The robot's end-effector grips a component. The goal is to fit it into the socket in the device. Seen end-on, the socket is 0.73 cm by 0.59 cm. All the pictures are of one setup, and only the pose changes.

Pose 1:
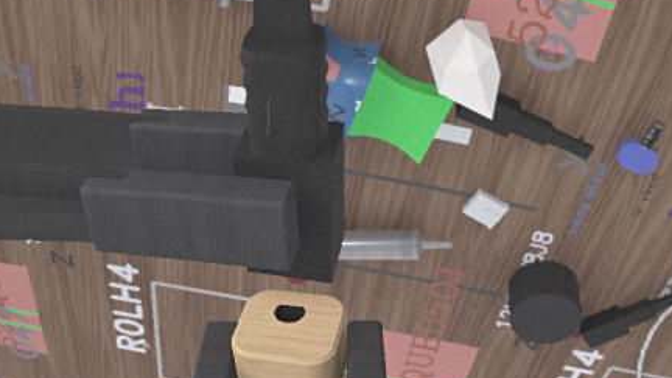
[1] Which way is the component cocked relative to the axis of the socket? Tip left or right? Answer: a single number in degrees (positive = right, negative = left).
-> -1
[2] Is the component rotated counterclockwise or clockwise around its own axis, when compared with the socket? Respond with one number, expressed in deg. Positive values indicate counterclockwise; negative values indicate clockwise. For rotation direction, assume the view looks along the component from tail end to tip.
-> 0
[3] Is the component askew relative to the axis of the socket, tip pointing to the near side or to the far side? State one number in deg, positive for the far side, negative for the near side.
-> 9

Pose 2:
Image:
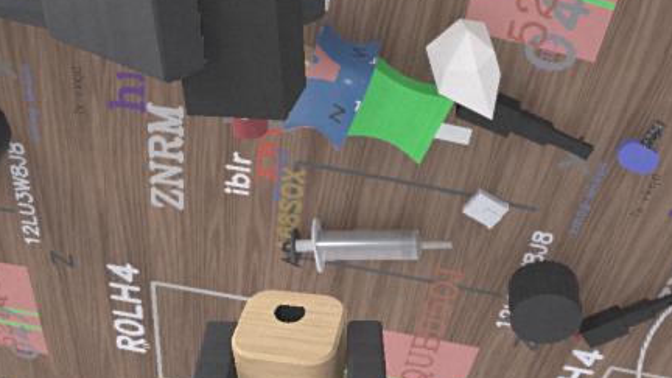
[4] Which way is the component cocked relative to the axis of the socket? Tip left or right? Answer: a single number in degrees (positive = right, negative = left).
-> 0
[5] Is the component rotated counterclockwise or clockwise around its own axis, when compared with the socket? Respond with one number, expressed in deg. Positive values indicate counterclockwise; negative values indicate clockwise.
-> -2
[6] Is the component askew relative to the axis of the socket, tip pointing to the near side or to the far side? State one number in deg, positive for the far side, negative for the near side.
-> 0

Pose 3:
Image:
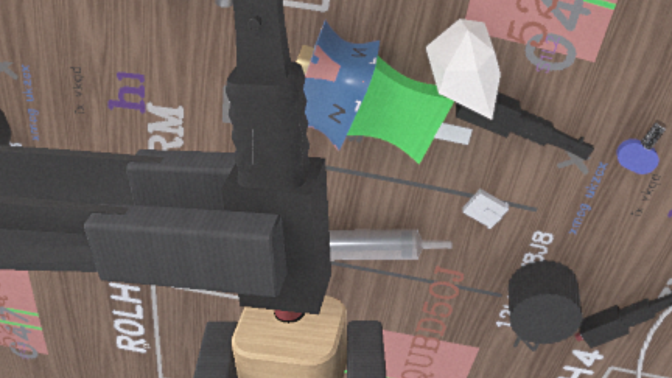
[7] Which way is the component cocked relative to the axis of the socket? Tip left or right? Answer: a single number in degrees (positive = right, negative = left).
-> 0
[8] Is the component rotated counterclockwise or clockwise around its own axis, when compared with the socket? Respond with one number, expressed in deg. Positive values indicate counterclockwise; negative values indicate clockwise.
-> 0
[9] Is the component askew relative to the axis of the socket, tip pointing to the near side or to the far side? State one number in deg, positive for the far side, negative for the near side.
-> 0

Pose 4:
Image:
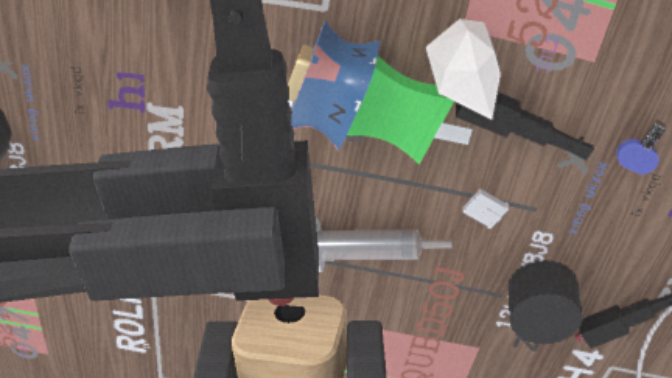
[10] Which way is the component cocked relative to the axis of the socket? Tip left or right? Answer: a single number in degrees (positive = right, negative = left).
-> 2
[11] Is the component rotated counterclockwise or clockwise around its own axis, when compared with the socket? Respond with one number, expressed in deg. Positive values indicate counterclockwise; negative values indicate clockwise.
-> 12
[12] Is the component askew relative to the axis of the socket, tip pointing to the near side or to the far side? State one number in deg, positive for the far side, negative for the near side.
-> 5

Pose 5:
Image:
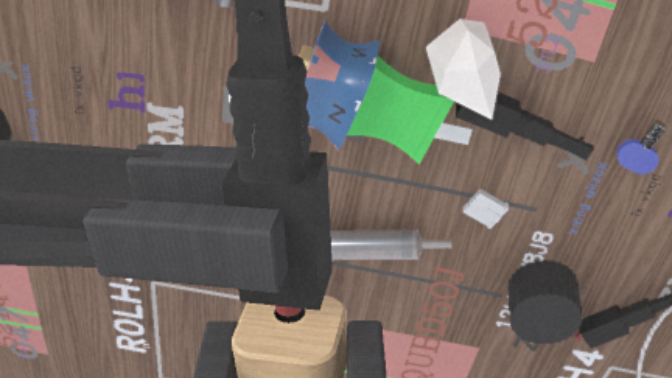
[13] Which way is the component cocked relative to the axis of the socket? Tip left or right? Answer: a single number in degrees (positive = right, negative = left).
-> 0
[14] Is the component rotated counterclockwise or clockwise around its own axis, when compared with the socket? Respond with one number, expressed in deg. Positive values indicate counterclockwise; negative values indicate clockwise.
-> 0
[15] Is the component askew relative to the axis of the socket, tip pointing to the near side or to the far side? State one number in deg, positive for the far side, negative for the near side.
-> 0

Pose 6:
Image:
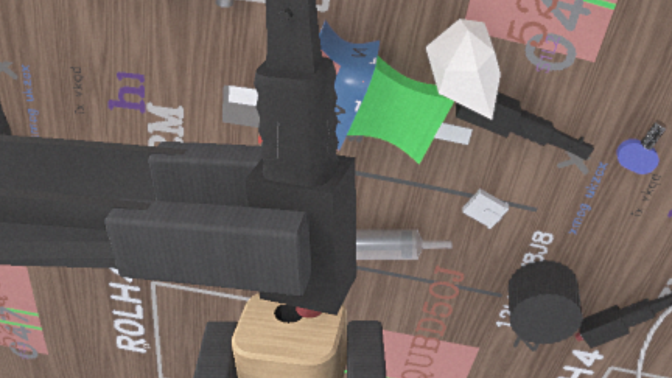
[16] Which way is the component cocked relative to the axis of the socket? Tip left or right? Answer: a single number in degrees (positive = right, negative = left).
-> 0
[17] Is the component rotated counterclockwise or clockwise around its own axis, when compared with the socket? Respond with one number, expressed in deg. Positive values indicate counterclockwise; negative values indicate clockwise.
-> -8
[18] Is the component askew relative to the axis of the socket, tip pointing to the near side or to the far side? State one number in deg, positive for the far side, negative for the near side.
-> 0
